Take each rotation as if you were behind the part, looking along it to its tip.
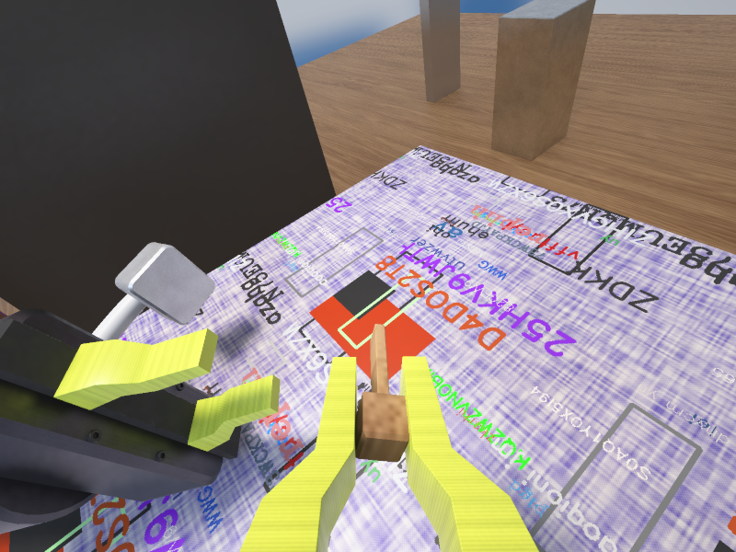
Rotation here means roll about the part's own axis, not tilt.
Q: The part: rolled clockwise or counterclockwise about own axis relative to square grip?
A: Clockwise
